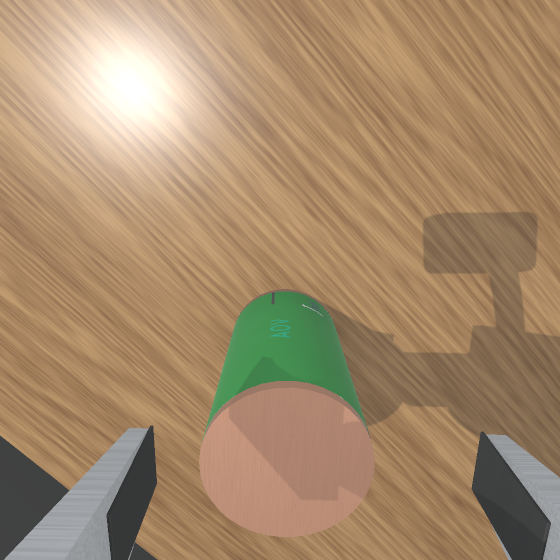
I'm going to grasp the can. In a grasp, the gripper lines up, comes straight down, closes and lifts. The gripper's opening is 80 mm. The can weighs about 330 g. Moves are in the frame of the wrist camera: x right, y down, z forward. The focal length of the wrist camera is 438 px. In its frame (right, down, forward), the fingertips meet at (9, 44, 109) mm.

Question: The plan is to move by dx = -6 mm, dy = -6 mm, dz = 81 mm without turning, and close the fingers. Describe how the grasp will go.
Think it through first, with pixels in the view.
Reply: Open fingertips: (194, 367) and (378, 370)
Their height above the table: 89 mm
Way in: clear.
The fingers overlap it by 33 mm from their tips.
Width at the pads: 60 mm
Once gripped, the pads press on it about 20° from head-on.
Weight: about 330 g
Center of mass: (285, 385), 24 mm horizontally from the middle of where it's gripped
The pads can hold that.
Answer: It's held firmly, and lifts cleanly.
